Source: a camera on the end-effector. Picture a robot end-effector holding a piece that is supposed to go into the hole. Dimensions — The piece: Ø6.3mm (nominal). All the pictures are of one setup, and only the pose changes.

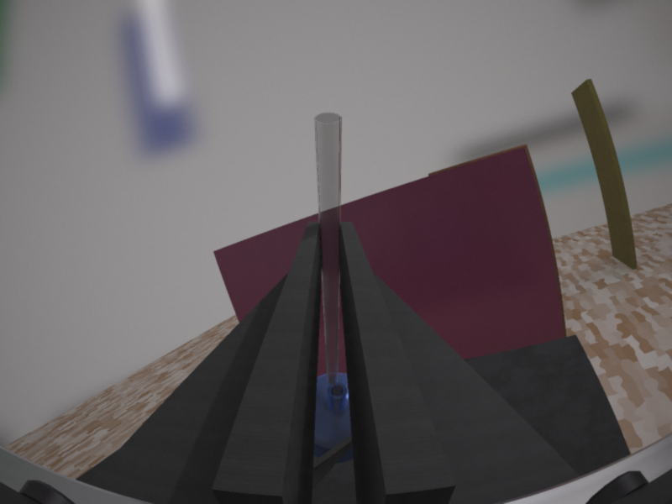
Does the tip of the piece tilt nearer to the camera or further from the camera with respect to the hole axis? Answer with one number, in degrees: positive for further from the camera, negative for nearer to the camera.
+2.3
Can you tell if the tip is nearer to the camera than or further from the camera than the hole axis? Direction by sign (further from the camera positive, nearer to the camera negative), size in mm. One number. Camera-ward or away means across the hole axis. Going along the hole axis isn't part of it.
+3
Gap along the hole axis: 11 mm

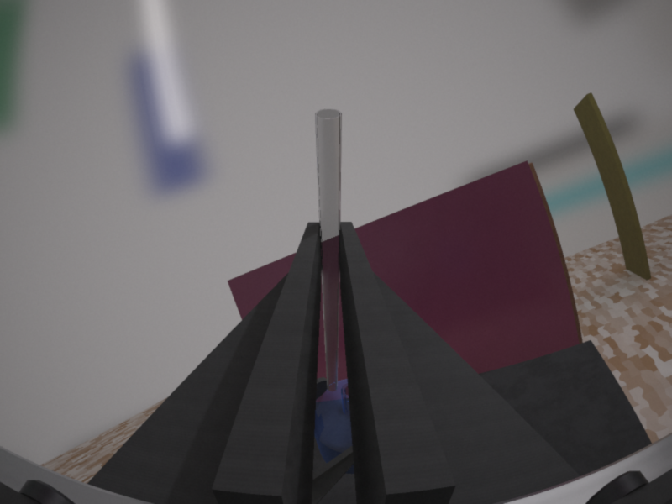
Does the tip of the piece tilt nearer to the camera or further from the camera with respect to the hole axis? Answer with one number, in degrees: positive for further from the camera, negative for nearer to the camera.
+5.9
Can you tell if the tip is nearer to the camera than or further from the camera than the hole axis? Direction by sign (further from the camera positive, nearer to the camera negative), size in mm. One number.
-2
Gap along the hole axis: 12 mm
